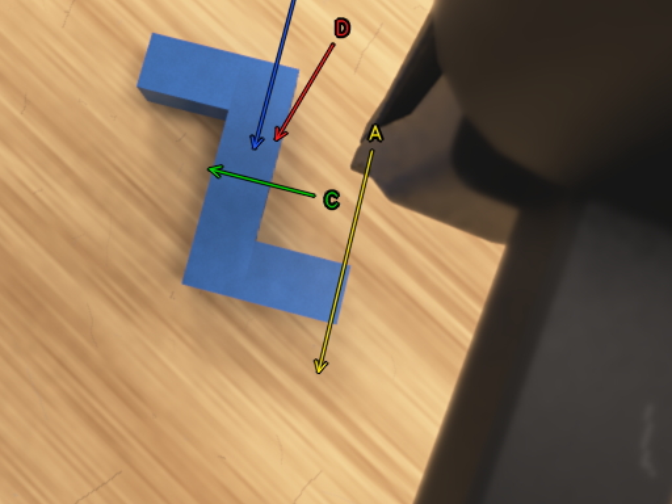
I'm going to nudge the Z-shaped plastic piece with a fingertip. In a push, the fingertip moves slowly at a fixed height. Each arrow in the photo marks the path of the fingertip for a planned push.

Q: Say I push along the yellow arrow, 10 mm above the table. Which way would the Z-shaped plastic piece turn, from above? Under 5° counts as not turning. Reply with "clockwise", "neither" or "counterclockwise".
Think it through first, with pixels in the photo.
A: The push goes from (372, 150) to (318, 372).
In the photo, it goes mostly down.
The center of mass is at (242, 178).
The push's line passes right of the center of mass.
Pushing down, right of the center of mass, turns it clockwise.
Answer: clockwise
